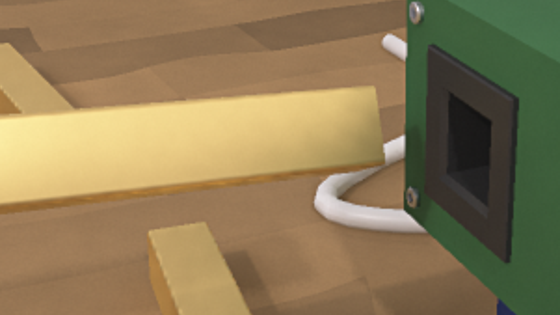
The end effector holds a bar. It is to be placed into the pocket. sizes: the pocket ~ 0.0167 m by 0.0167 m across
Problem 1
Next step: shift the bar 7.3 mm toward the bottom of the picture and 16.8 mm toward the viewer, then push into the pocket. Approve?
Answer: No. Tilt the bar's rear end 4° toward the bottom of the picture and 4° away from the viewer, pivoting on its leading end. Twist it 29° clockwise, as seen from its rear end. Then make that move, and push it straight in.
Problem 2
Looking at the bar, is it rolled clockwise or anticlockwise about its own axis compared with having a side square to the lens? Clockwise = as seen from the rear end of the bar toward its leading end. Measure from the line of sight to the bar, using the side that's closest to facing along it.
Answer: Anticlockwise
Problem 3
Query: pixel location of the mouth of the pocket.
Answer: (463, 150)
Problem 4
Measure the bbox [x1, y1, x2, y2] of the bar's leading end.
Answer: [342, 84, 386, 172]
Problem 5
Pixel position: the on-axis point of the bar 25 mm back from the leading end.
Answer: (239, 142)
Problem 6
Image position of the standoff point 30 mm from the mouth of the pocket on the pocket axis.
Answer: (310, 180)
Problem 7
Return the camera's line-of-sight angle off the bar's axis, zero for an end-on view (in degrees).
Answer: 64°
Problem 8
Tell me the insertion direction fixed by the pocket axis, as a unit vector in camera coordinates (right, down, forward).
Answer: [0.88, -0.15, 0.45]
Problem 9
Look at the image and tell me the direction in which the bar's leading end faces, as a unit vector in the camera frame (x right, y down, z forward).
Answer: [0.86, -0.08, 0.50]
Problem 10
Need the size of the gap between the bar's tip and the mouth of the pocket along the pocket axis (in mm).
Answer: 11.8 mm
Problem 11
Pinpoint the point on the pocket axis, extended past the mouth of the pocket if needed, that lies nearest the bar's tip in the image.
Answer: (405, 162)
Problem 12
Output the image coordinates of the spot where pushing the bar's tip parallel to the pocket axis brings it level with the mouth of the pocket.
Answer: (418, 120)
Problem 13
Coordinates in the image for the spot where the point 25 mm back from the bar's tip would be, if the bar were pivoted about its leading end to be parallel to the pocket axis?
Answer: (237, 151)
